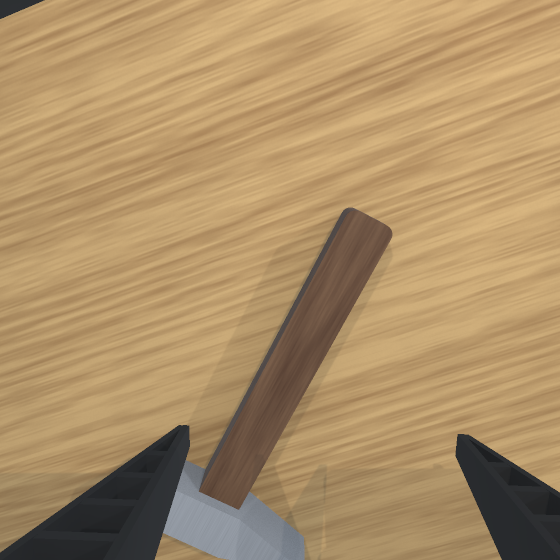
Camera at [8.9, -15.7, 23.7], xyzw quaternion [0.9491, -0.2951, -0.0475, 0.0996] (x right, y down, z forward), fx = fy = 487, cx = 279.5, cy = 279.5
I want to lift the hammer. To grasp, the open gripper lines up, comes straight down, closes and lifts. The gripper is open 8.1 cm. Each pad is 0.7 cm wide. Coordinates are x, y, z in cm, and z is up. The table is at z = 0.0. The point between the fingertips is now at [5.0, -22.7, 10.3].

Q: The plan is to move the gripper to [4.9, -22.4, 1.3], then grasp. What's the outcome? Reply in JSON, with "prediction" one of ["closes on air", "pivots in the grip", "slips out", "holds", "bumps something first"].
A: {"prediction": "pivots in the grip"}

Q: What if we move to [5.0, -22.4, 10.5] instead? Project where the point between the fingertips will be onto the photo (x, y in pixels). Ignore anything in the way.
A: [317, 437]

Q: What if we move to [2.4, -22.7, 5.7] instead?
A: [261, 411]
